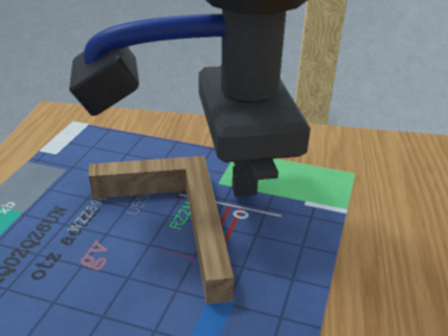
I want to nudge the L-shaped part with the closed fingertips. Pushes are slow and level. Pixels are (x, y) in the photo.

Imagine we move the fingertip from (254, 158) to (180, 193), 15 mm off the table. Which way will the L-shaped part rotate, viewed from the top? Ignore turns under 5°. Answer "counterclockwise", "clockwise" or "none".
counterclockwise
